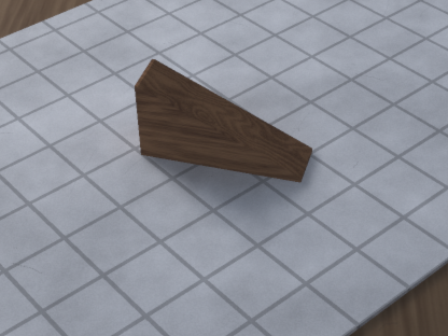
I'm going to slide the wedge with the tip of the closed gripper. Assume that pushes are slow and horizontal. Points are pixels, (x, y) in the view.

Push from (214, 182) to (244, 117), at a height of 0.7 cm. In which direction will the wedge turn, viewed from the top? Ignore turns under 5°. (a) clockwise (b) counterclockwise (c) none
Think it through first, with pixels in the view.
In the view, it goes mostly up.
The center of mass is at (202, 126). Projected to the push's height, it's at (202, 140).
The push's line passes right of the center of mass.
Pushing up, right of the center of mass, turns it counterclockwise.
Answer: b
